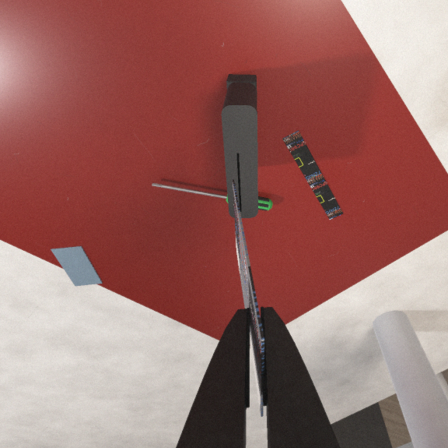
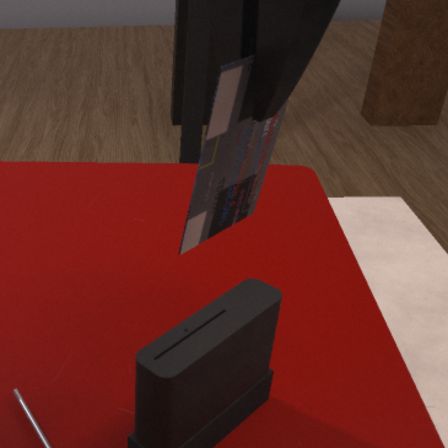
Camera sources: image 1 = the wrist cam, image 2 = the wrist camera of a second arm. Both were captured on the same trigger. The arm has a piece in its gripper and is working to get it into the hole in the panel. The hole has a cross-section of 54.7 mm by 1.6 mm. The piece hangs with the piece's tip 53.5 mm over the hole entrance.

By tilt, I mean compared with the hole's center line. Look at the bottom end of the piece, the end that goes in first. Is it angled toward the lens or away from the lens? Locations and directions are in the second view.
away
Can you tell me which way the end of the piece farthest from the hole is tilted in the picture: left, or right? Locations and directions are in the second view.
Right
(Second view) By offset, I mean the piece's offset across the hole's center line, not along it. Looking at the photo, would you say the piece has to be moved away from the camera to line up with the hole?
No
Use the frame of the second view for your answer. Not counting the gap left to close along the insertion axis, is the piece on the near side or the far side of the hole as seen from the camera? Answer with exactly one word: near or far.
far
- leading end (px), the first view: (235,217)
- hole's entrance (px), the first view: (239,184)
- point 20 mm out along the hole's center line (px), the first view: (238,200)
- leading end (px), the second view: (217,233)
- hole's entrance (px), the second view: (191,333)
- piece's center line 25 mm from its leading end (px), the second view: (229,188)
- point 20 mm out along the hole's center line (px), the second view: (194,302)
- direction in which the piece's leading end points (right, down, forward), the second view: [-0.07, 0.75, 0.65]
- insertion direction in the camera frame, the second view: [0.03, 0.82, 0.56]
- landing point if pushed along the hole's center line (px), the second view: (208,322)
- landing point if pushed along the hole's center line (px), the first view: (238,169)
